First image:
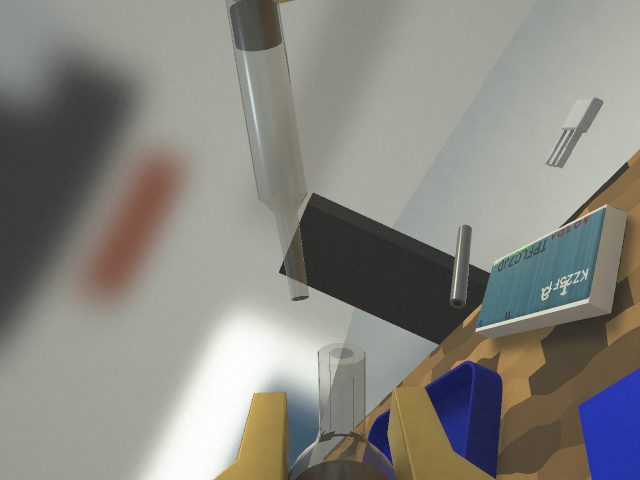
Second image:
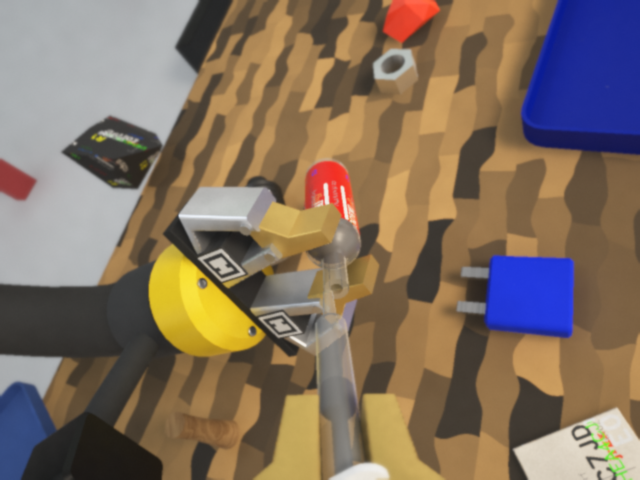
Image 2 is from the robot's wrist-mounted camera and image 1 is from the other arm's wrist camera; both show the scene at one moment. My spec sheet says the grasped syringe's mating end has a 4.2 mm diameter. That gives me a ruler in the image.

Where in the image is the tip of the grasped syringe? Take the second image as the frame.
(327, 293)
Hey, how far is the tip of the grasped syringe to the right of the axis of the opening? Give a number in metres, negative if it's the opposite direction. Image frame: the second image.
-0.0030
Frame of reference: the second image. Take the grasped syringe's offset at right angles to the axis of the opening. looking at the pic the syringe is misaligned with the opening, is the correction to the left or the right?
to the right
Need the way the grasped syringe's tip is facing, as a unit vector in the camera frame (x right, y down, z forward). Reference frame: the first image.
[0.15, 0.98, 0.12]
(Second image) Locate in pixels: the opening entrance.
(336, 288)
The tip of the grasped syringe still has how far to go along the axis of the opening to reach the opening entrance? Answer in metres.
0.0110 m
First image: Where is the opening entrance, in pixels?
(341, 353)
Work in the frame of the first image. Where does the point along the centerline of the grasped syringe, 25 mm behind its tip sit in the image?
(278, 165)
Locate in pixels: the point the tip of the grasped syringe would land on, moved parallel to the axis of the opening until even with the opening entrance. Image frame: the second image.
(326, 273)
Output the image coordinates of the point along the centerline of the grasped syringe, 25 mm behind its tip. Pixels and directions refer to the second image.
(331, 337)
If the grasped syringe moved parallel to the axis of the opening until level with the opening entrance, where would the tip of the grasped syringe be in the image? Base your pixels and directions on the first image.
(301, 352)
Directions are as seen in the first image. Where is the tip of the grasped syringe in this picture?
(300, 298)
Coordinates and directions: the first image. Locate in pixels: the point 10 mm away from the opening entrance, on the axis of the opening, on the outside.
(341, 303)
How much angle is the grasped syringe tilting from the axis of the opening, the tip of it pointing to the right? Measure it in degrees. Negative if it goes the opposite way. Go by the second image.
-1
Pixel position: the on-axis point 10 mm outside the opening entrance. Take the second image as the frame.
(337, 307)
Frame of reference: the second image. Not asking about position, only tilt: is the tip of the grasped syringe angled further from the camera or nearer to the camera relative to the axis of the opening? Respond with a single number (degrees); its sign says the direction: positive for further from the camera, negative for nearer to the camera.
9
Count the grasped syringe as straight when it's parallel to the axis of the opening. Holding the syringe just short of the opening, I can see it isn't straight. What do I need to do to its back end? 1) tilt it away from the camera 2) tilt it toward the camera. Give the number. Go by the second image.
1
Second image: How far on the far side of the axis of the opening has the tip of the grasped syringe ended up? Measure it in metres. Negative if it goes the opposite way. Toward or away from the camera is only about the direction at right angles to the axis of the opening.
-0.0071
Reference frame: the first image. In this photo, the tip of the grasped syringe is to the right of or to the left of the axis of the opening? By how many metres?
0.0077 m left
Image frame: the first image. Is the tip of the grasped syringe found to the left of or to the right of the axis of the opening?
Left
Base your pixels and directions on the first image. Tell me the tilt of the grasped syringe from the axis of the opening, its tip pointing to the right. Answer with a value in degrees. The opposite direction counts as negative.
8
